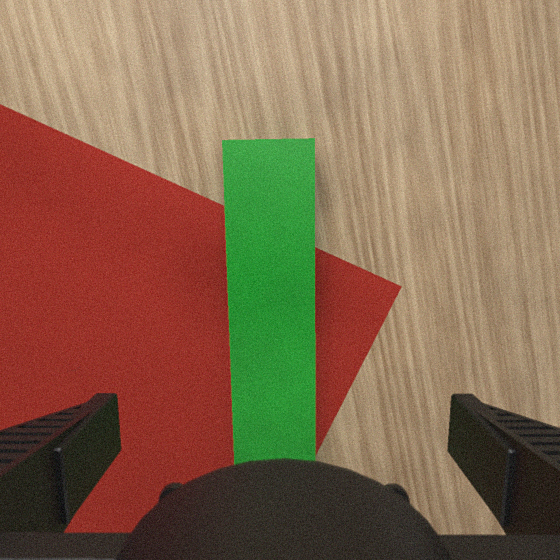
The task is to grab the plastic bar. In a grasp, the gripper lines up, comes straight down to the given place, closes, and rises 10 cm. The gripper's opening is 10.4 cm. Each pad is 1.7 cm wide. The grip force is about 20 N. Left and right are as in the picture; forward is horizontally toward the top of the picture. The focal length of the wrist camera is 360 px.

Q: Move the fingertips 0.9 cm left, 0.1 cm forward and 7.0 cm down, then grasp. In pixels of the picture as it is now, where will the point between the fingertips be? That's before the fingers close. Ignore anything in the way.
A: (265, 347)

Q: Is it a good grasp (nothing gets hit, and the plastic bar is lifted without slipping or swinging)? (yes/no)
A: no
